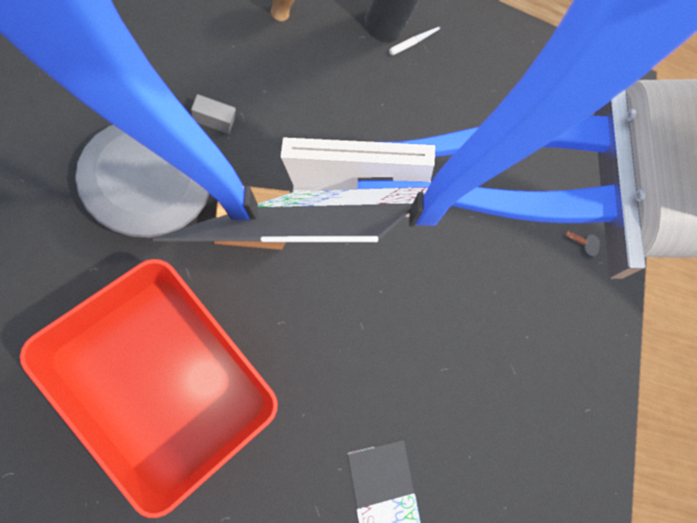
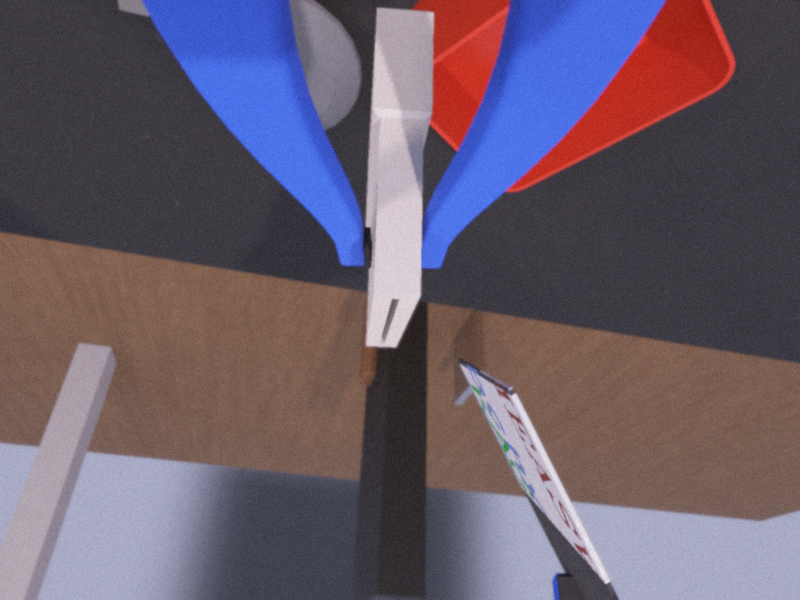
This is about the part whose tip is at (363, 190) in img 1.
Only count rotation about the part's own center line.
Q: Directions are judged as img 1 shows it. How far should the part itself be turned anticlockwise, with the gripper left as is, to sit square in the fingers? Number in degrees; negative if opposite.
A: -6
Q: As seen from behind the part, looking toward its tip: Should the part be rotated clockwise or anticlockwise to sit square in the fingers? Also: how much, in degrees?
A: clockwise, 6°
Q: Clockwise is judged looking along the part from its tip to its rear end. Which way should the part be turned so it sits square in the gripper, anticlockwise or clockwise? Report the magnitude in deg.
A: anticlockwise, 6°
